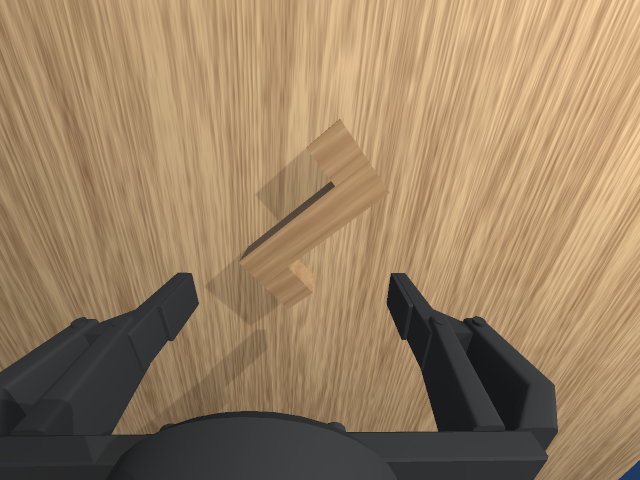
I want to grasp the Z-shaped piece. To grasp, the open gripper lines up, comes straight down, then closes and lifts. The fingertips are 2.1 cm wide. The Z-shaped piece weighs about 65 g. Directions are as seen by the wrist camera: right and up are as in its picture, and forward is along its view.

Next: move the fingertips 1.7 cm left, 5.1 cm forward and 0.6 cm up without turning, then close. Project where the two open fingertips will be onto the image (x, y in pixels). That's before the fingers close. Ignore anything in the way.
[207, 267] and [347, 267]

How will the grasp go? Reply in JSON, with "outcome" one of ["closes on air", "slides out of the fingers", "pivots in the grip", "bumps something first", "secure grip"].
{"outcome": "secure grip"}

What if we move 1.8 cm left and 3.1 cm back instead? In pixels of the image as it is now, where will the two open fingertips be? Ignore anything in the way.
[116, 303] and [367, 303]

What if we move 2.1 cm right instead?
[234, 287] and [426, 287]
